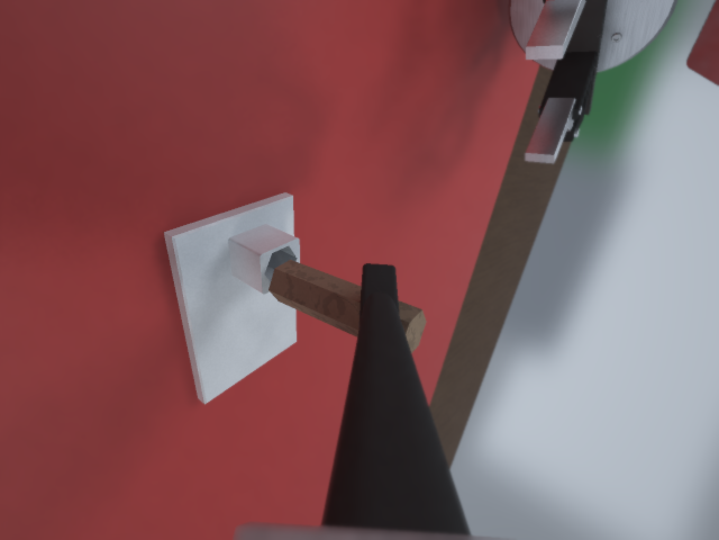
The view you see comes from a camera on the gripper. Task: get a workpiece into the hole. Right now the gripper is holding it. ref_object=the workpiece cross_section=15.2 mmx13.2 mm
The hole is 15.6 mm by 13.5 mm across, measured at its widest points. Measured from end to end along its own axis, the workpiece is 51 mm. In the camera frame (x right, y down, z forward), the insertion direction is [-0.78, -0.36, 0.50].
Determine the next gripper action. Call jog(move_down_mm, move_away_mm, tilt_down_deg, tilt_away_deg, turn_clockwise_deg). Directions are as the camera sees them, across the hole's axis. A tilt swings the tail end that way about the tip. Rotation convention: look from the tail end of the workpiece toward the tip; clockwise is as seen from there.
jog(-4.0, 1.5, 5, 0, 1)
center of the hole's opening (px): (281, 266)
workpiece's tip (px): (284, 280)
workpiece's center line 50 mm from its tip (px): (411, 333)
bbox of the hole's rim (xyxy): [265, 246, 296, 285]
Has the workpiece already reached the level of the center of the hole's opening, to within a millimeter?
no
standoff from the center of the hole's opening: 0.0056 m
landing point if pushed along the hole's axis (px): (273, 274)
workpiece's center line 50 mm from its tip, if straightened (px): (405, 346)
